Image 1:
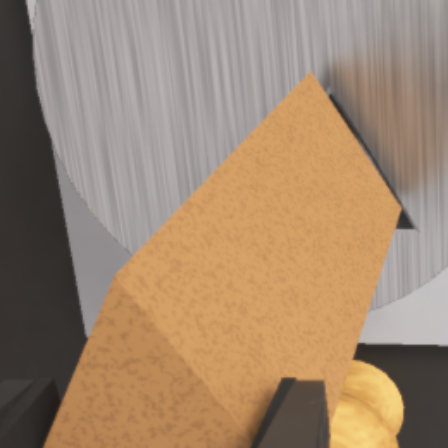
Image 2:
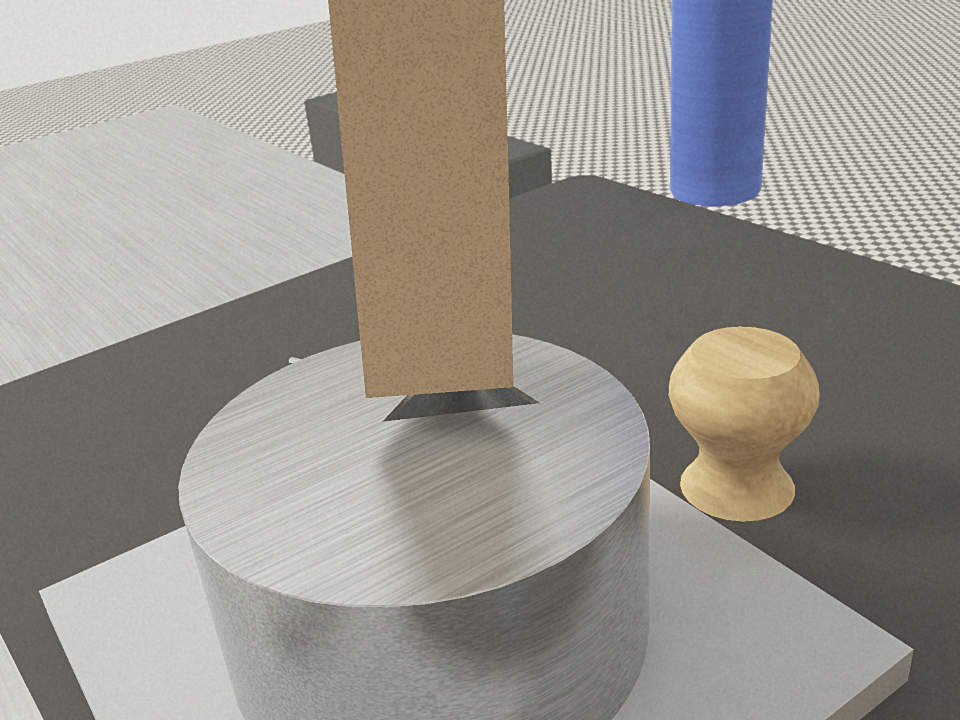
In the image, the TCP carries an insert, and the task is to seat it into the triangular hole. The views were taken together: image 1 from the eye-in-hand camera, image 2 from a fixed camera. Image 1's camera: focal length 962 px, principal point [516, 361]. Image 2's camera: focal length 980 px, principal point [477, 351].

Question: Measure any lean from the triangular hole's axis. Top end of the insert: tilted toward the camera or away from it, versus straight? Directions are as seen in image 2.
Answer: Away
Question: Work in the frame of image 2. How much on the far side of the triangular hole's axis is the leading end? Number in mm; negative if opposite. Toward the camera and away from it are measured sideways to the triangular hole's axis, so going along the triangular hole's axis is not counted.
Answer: -5
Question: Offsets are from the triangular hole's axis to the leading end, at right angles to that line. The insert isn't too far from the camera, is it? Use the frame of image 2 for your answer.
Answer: No, it isn't.
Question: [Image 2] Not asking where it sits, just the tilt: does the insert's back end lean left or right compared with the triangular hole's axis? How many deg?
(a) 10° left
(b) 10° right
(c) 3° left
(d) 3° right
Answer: d
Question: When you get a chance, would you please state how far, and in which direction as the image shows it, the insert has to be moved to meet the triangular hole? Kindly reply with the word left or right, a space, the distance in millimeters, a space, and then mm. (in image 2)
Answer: right 5 mm
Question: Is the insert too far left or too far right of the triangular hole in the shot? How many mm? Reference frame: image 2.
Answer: Left, 5 mm
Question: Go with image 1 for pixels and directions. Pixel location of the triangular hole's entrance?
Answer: [335, 185]
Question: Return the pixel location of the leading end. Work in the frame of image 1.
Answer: [319, 164]
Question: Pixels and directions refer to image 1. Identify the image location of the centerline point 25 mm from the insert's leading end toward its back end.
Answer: [299, 196]
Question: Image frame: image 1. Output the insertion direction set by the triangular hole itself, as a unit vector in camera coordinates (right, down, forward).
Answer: [0.04, -0.39, 0.92]
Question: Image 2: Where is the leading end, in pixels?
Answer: [437, 373]
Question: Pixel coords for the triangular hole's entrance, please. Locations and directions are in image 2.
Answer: [458, 388]
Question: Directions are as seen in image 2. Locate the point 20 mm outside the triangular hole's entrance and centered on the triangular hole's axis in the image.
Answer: [451, 325]
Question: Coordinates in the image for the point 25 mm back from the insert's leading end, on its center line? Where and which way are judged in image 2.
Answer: [432, 287]
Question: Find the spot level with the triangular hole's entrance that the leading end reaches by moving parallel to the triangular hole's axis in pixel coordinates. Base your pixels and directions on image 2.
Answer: [440, 400]
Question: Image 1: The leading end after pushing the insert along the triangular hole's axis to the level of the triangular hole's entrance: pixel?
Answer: [327, 157]
